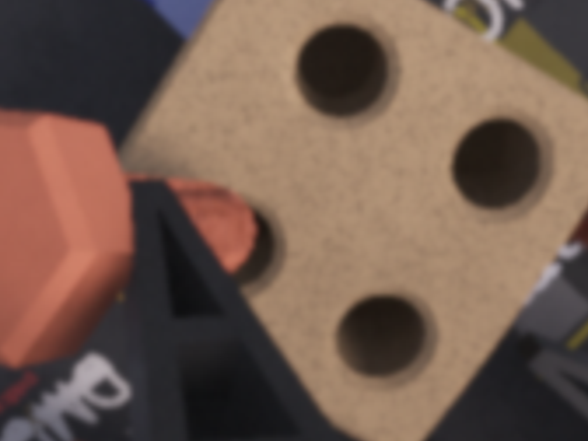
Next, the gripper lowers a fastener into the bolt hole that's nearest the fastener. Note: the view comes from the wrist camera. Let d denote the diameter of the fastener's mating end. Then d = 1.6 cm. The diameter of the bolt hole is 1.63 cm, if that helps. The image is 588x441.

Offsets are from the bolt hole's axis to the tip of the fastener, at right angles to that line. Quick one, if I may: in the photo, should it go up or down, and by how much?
Down, 5.4 mm
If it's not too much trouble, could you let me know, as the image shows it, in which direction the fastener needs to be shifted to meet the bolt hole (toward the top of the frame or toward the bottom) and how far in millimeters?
Toward the bottom of the frame, 5.4 mm
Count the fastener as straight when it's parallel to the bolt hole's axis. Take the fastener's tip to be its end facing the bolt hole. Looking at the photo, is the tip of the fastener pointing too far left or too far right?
It's pointing too far right.
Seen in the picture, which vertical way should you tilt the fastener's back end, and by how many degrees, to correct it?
Down, 12°
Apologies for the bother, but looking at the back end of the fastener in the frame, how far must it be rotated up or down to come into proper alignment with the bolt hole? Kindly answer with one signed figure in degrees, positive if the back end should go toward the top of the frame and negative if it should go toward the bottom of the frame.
-12°
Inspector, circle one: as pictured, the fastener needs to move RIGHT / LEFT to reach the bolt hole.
Right
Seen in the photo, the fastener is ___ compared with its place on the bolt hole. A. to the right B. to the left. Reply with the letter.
B
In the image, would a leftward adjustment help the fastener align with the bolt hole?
No
